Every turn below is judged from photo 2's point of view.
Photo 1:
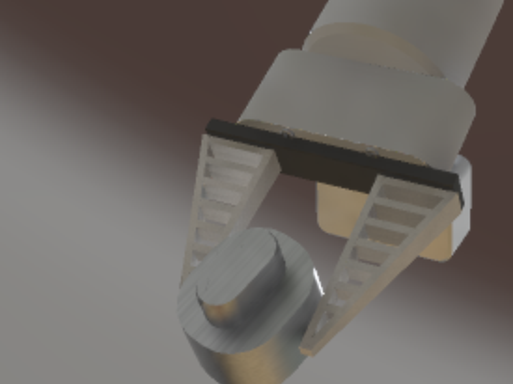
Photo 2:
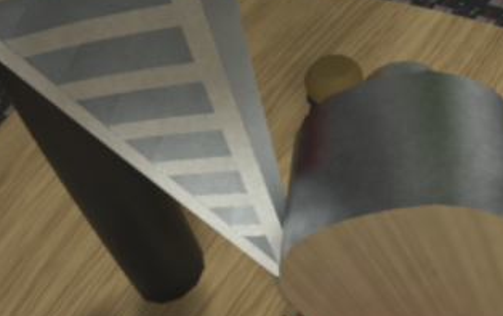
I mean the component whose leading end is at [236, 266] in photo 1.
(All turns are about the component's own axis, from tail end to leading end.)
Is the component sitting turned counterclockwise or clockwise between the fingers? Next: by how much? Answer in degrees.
counterclockwise, 16.8°
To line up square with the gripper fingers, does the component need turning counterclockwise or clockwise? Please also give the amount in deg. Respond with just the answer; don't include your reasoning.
clockwise, 16.8°
